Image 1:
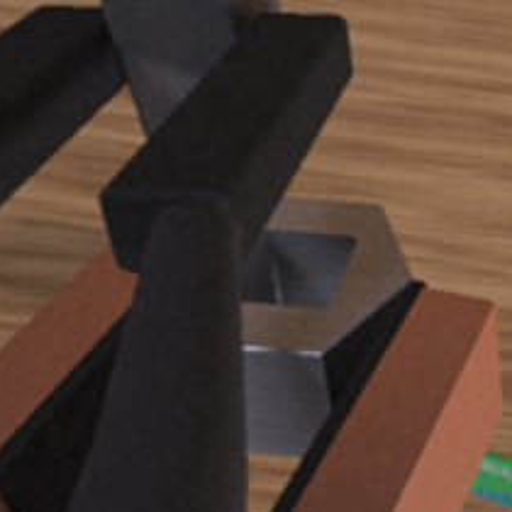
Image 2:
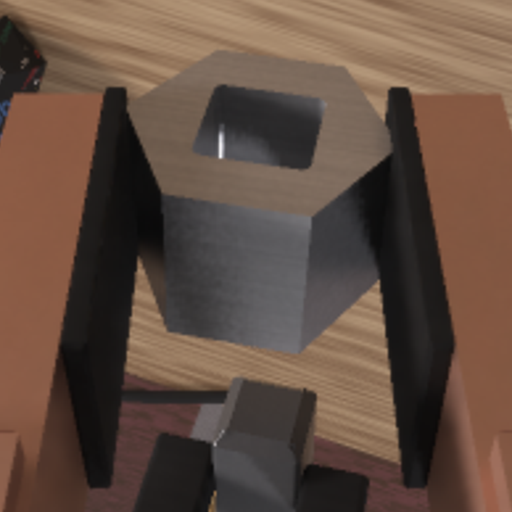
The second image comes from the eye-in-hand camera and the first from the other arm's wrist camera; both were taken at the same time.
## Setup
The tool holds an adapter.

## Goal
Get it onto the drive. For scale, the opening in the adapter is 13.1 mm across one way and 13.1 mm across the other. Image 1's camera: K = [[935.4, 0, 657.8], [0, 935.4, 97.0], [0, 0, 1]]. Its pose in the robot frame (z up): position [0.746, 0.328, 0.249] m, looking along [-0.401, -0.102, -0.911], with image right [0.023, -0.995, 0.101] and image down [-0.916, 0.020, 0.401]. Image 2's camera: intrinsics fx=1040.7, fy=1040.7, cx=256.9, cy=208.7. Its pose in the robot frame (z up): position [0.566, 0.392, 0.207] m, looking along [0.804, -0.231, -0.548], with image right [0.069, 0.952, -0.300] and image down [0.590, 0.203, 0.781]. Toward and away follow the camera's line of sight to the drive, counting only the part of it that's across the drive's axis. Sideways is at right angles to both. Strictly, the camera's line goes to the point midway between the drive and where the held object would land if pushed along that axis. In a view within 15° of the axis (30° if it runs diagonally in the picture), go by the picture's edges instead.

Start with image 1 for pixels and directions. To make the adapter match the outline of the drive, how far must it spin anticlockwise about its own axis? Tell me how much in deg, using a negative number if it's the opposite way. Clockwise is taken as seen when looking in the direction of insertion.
-3.1

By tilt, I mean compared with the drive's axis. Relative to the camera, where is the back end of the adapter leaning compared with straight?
Away from the camera

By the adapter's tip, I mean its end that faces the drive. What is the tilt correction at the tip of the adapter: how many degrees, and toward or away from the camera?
1.5° away from the camera

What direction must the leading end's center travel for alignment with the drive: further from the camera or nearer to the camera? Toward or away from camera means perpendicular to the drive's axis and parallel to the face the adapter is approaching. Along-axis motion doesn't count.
Nearer

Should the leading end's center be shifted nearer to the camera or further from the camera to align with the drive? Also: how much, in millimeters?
Nearer, 2 mm
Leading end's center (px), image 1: (295, 267)
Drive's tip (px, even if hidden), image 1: (227, 119)
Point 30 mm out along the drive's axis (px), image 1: (275, 302)
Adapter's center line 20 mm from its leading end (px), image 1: (314, 364)
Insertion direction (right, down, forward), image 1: [0.05, -0.82, -0.57]
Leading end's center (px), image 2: (254, 263)
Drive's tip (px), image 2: (265, 410)
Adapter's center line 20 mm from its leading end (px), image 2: (260, 139)
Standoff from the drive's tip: 26 mm
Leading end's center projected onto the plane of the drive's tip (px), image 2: (254, 391)
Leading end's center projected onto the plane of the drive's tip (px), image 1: (256, 105)
